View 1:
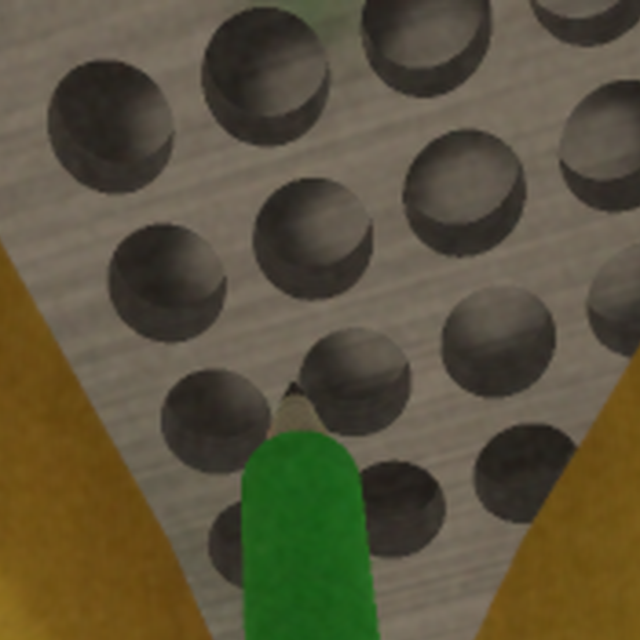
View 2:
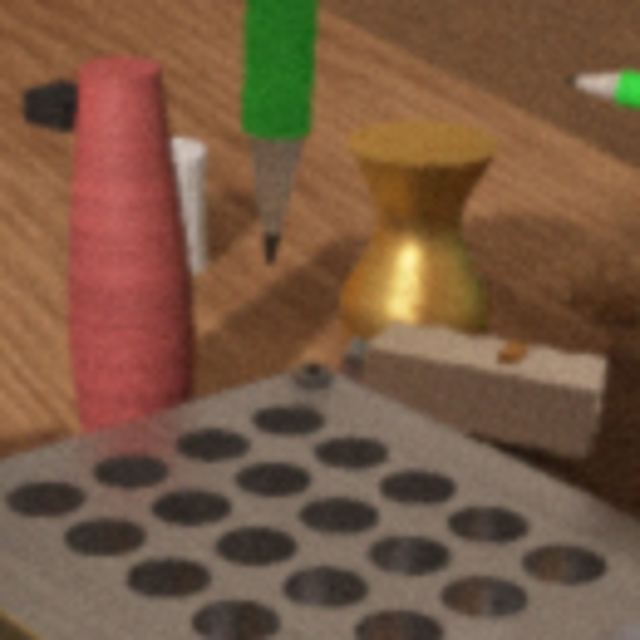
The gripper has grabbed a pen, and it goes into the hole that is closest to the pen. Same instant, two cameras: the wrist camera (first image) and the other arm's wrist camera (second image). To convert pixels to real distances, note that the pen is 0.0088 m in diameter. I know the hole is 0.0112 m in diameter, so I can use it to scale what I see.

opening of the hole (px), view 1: [313, 240]
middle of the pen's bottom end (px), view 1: [293, 387]
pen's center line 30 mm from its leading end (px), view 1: [307, 577]
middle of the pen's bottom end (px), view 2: [270, 264]
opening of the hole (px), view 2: [273, 479]
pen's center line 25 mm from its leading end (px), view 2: [279, 60]
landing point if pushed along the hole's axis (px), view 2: [269, 474]
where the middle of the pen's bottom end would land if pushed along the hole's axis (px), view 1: [294, 239]
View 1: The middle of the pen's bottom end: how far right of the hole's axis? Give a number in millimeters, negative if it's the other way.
-2
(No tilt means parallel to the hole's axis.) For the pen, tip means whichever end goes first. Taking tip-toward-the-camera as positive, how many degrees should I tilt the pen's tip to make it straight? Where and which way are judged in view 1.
2 degrees
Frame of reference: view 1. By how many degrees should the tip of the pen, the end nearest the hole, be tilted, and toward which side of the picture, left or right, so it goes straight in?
2° to the right
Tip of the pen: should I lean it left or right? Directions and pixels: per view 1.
Right.
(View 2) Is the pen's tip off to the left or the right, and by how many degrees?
The left, 2°
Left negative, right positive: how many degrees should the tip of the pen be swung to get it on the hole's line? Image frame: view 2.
2°
